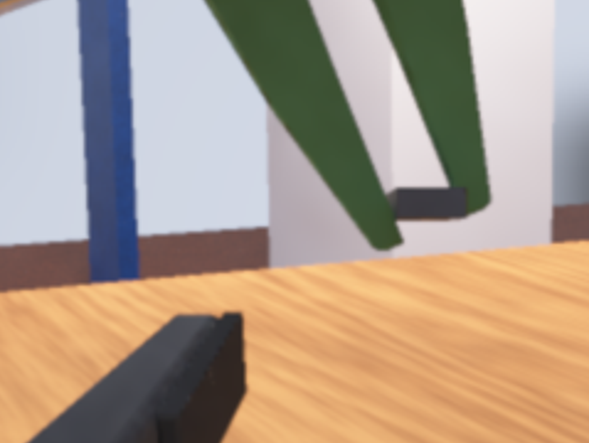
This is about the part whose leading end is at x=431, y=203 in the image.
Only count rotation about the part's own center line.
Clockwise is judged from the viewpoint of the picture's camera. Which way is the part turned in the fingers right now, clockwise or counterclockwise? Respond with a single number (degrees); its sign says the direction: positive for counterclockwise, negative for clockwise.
-22
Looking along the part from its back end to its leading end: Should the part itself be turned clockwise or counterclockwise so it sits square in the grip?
Clockwise
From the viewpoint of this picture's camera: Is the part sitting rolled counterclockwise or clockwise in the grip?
Clockwise
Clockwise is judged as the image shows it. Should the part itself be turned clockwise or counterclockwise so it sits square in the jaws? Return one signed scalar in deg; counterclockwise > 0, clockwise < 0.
+22
